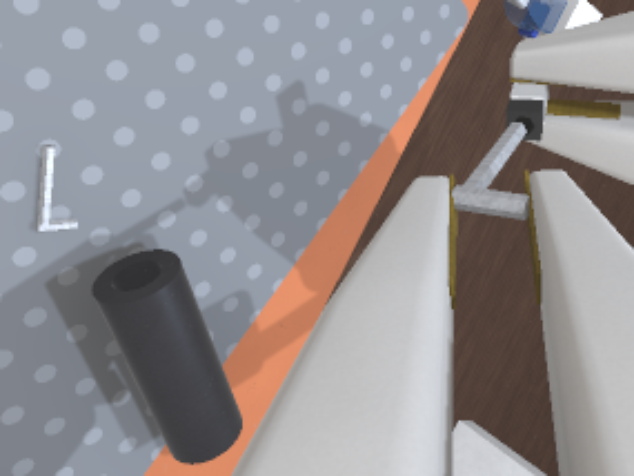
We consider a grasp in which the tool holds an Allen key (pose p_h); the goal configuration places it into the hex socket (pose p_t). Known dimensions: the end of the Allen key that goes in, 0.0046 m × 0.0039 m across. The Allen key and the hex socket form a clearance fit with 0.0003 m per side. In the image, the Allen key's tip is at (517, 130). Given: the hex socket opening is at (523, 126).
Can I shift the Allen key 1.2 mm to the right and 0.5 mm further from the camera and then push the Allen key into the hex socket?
No. Swing the Allen key's back end 11° to the right and 3° further from the camera, pivoting on its tip. Then make that move, and slide it straight in.
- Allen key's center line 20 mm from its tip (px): (489, 167)
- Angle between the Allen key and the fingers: 23°
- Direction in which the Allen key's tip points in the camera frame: [0.33, -0.43, 0.84]
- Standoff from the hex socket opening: 3.4 mm
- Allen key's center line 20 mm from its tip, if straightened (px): (506, 177)
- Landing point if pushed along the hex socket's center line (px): (519, 123)
